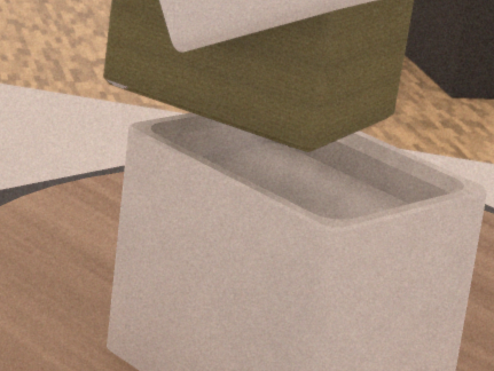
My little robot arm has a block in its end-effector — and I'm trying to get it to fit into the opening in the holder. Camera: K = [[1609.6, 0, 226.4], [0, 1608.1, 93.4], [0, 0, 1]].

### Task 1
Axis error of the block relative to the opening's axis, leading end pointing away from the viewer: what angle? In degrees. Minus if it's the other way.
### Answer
0
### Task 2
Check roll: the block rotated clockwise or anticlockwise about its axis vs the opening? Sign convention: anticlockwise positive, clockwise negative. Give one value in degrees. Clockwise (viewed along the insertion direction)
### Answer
15
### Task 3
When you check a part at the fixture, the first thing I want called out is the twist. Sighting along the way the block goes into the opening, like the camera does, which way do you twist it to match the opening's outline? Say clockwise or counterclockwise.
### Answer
clockwise
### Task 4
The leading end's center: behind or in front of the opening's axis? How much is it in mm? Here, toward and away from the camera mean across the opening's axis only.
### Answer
behind, 1 mm
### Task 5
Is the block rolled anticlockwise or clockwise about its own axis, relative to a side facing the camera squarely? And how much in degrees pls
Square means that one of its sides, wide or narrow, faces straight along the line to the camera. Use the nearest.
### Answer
clockwise, 30°
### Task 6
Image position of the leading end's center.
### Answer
[248, 101]
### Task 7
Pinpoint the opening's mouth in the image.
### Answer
[304, 155]
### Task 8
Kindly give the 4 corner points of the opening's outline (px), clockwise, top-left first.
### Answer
[156, 127], [281, 105], [458, 185], [332, 216]
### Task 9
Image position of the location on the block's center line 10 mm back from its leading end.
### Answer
[257, 34]
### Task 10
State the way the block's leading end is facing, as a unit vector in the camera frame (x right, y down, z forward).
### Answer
[-0.13, 0.94, 0.31]
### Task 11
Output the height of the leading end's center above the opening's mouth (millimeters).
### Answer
7 mm
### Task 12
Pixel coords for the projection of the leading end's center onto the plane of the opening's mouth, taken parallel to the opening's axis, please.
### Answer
[242, 145]
